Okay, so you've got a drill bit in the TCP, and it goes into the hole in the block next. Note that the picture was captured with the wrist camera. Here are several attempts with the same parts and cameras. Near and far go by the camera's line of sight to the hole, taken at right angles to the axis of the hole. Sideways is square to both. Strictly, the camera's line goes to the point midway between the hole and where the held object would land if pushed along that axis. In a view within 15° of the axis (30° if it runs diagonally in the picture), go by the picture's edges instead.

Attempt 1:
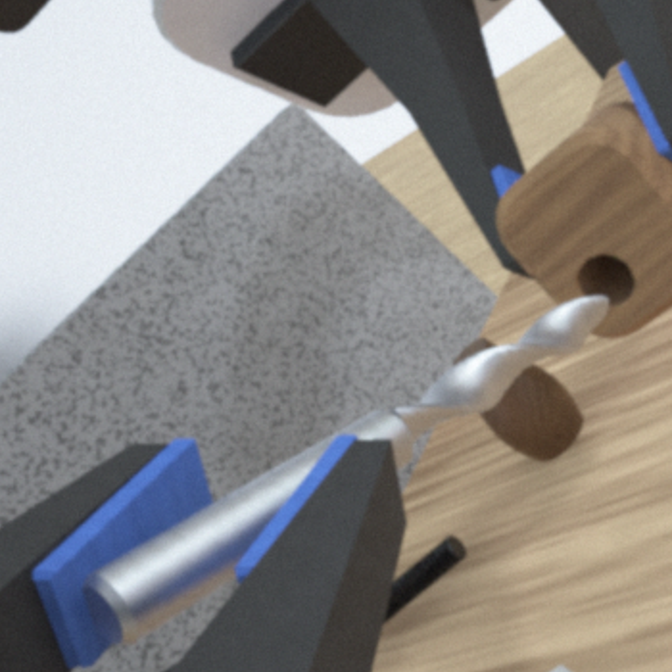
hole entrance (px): (605, 281)

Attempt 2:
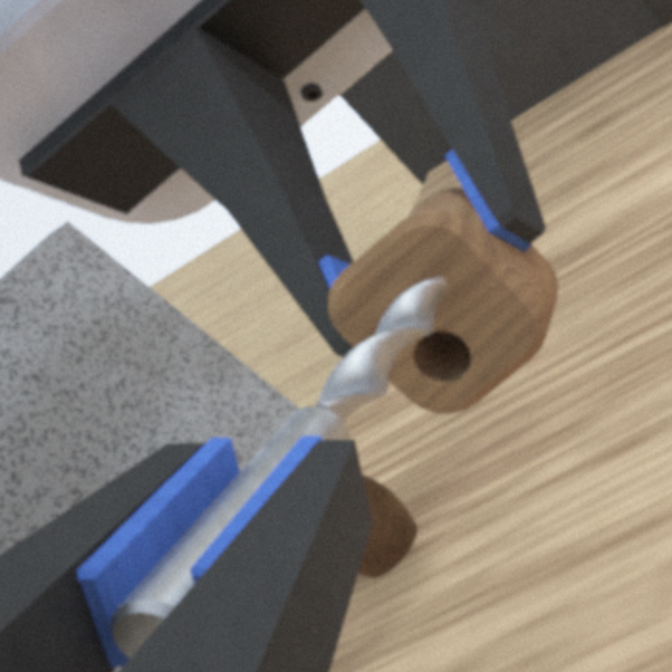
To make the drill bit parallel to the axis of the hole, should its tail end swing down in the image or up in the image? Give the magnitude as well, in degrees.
6.3° up
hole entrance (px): (442, 357)

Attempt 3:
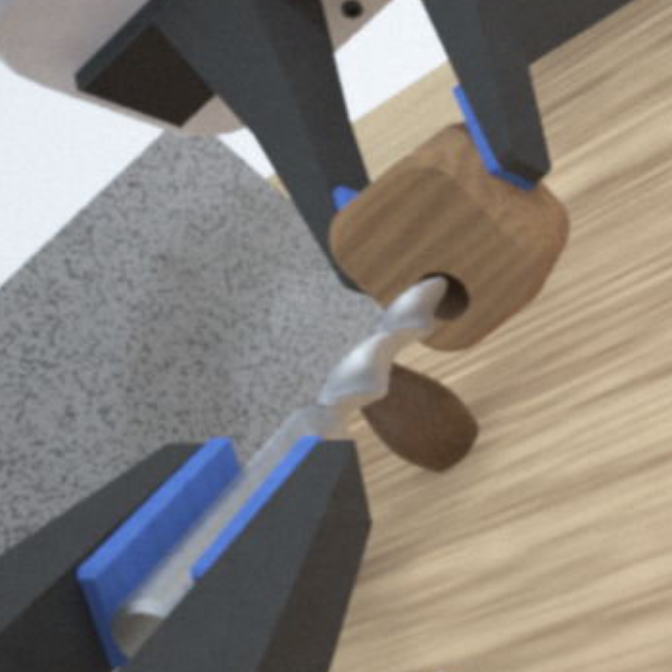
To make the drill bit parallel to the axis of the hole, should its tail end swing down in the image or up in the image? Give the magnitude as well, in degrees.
0.0°
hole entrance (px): (440, 298)

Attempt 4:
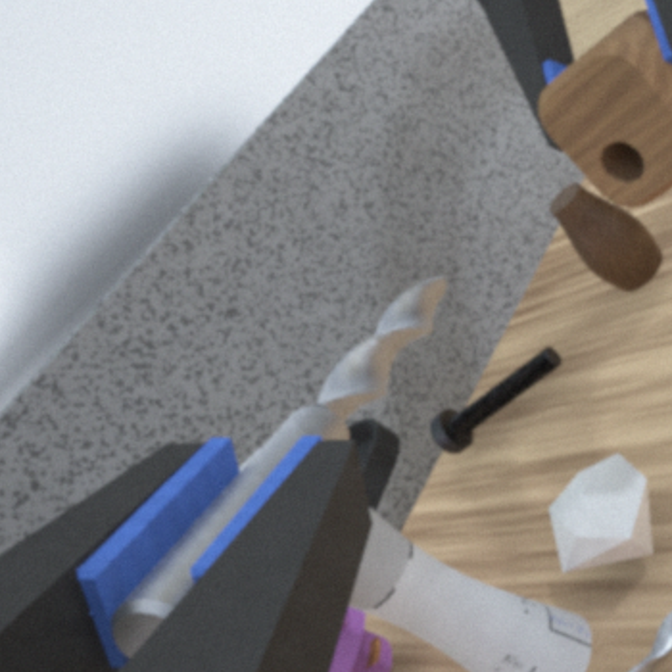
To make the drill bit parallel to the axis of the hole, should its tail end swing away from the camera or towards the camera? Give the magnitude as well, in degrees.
16.7° away
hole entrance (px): (622, 163)

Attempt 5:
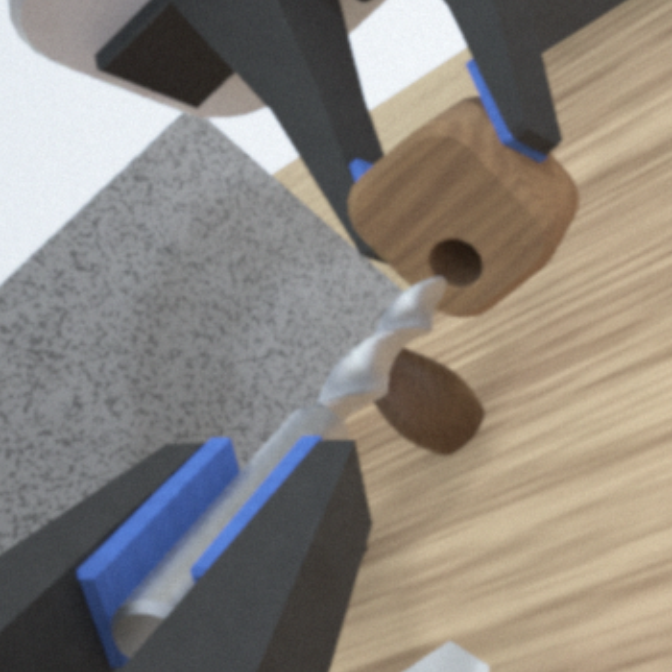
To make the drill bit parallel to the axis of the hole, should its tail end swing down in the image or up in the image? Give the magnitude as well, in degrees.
0.2° up
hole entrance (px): (455, 264)

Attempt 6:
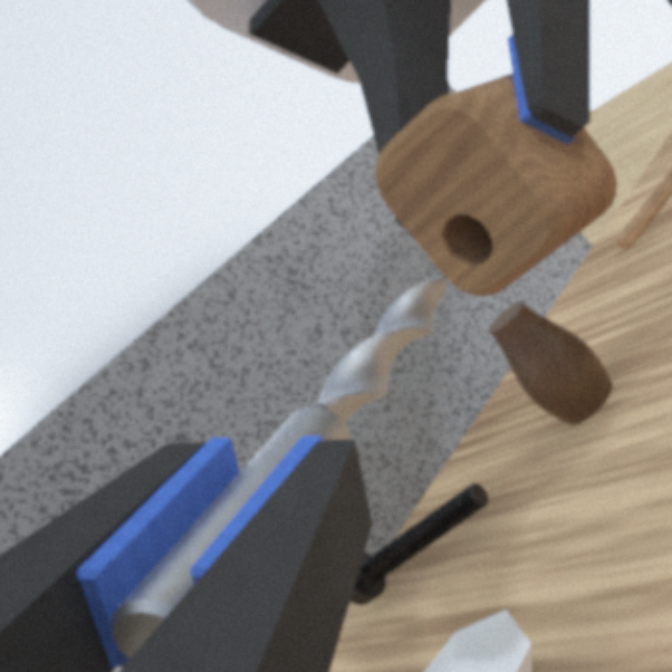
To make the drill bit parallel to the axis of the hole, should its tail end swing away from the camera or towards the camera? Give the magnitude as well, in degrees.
13.3° away
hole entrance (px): (467, 241)

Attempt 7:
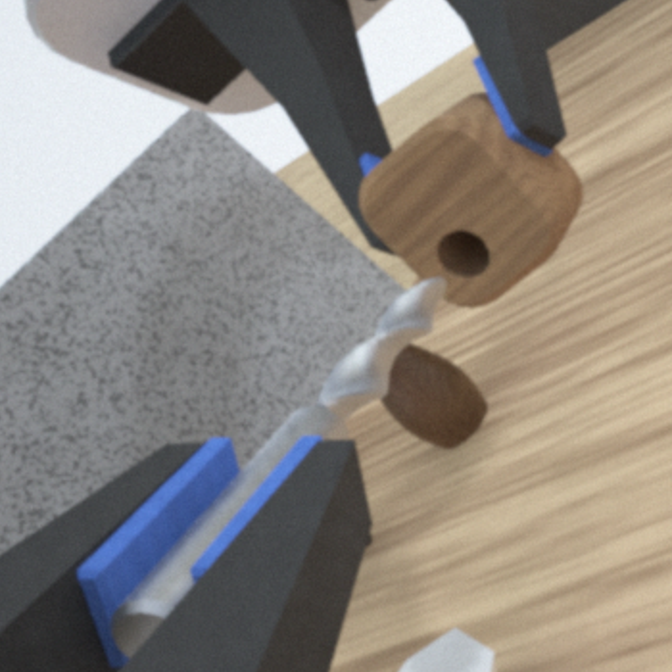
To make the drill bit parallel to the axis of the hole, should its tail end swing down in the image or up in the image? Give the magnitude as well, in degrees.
0.0°
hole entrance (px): (463, 255)
